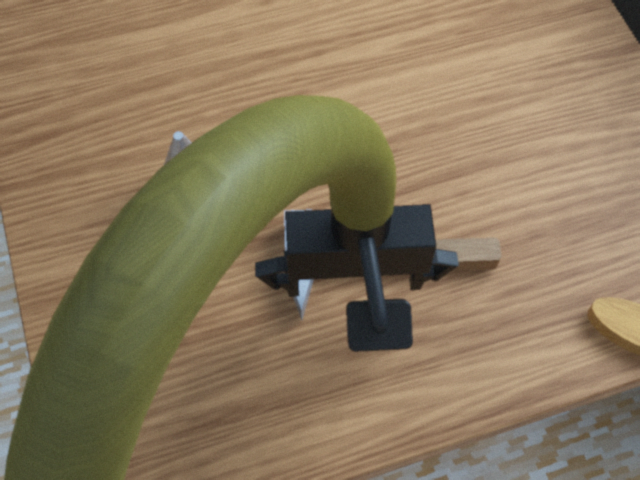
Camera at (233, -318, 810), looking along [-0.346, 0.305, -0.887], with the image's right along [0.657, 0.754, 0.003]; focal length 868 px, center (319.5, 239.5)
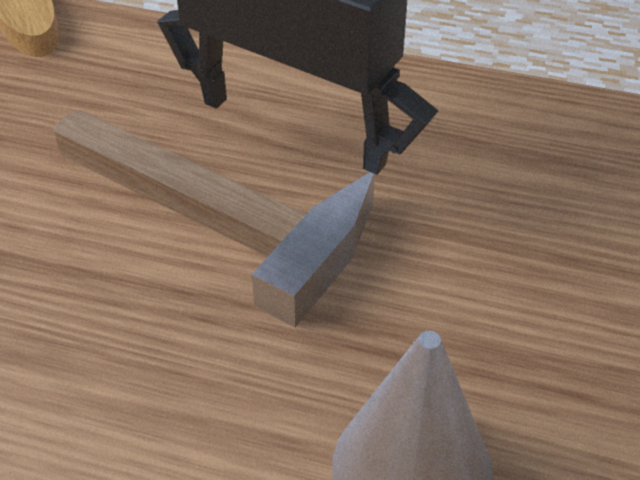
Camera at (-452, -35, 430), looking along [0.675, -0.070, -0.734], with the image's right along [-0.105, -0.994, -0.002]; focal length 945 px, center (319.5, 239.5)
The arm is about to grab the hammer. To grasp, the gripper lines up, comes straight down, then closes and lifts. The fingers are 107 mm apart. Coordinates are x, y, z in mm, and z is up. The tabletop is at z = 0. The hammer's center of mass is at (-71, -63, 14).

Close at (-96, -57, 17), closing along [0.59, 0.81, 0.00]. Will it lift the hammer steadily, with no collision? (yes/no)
yes

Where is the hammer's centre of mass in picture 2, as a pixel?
(301, 244)
